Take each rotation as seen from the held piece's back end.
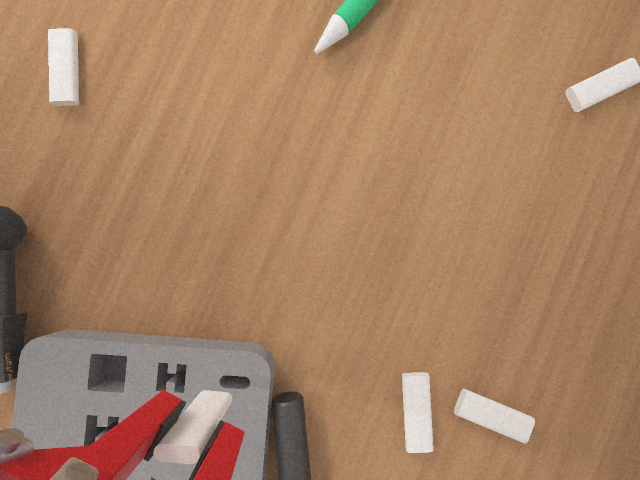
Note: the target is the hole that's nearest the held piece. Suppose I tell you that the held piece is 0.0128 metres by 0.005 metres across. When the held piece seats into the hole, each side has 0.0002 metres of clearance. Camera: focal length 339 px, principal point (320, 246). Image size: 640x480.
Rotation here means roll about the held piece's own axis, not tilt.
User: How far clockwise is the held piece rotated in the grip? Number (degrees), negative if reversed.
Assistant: -22
